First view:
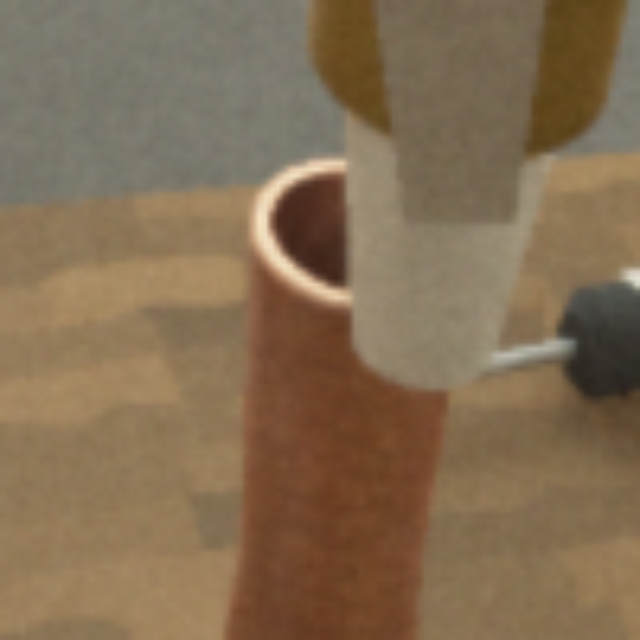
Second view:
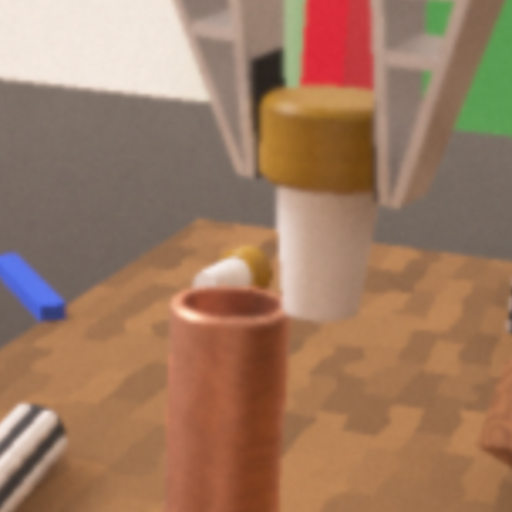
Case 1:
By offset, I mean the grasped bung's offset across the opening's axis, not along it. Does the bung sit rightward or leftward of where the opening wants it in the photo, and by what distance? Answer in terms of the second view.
Rightward, 12.7 mm
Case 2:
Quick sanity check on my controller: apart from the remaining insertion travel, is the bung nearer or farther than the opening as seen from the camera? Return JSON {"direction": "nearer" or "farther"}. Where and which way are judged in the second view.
{"direction": "nearer"}
